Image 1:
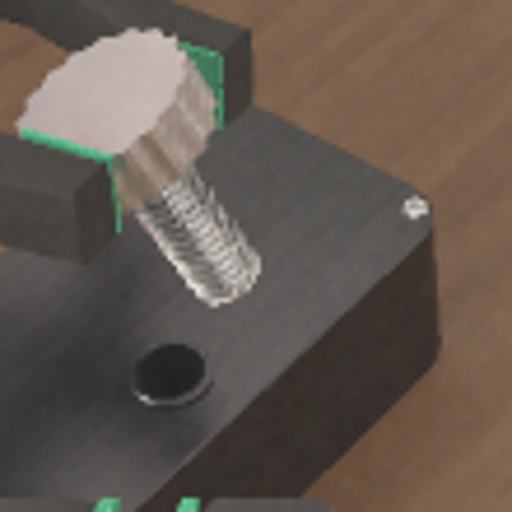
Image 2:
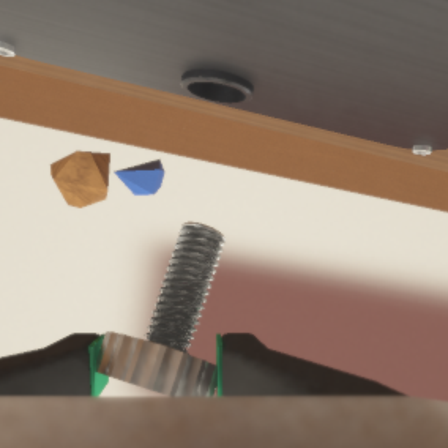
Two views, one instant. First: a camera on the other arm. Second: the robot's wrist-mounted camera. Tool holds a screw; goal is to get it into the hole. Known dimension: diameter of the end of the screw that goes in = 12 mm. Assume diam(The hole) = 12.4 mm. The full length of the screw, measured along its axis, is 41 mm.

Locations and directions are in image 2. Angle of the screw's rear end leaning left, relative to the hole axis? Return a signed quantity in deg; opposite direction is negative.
9
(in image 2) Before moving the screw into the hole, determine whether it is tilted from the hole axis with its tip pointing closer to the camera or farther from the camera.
farther
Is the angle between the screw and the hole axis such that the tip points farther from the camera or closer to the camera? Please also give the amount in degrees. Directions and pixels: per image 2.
18° farther
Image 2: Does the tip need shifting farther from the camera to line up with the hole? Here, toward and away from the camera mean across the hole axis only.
no
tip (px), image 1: (229, 278)
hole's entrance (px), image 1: (170, 370)
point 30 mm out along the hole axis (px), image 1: (141, 250)
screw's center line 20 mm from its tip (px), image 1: (168, 195)
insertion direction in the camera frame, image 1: [0.09, 0.61, 0.79]
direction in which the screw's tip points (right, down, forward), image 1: [0.43, 0.56, 0.71]
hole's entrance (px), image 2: (216, 92)
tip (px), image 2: (203, 232)
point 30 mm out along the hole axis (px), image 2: (193, 238)
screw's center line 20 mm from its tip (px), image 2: (178, 307)
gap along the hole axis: 28 mm
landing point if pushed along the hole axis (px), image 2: (222, 113)
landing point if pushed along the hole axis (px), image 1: (250, 390)
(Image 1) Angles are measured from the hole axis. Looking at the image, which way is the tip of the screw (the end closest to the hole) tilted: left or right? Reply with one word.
right
